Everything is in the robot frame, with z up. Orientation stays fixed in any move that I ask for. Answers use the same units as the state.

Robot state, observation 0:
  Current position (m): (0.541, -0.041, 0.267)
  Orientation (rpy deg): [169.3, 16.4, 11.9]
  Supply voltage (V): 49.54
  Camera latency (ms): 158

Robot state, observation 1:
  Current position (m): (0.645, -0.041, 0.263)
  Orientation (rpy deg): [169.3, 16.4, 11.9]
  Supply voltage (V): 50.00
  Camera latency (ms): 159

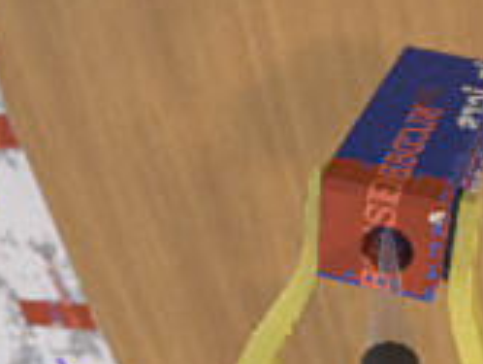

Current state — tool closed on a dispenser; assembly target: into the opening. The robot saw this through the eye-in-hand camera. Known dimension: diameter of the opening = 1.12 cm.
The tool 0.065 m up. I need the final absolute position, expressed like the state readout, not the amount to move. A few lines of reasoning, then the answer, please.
Now at (0.645, -0.041, 0.263)
Move by (0.000, 0.000, 0.065)
x: 0.645 + 0.000 = 0.645
y: -0.041 + 0.000 = -0.041
z: 0.263 + 0.065 = 0.328
Answer: (0.645, -0.041, 0.328)
